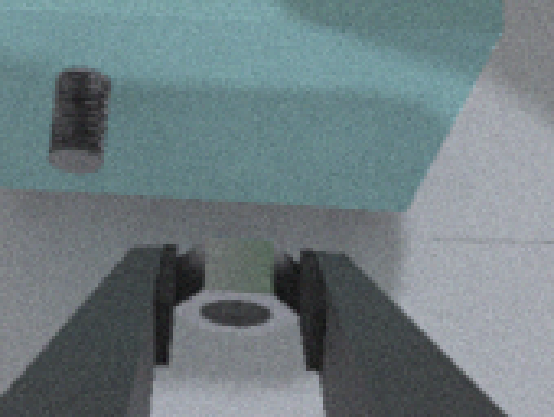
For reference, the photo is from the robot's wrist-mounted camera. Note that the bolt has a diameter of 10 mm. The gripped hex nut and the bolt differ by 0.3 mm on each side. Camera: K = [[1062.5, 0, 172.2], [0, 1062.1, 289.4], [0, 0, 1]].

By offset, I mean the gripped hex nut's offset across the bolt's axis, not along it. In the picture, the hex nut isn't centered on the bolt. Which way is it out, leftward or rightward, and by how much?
Rightward, 27.2 mm
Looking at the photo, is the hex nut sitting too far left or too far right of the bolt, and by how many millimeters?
Too far right, 27.2 mm
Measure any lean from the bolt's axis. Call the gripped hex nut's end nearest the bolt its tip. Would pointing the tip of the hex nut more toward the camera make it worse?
No
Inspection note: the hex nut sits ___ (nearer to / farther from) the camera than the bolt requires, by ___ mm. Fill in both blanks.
Nearer to, 22.4 mm
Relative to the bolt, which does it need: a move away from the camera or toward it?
away
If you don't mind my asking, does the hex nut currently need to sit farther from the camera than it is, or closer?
farther
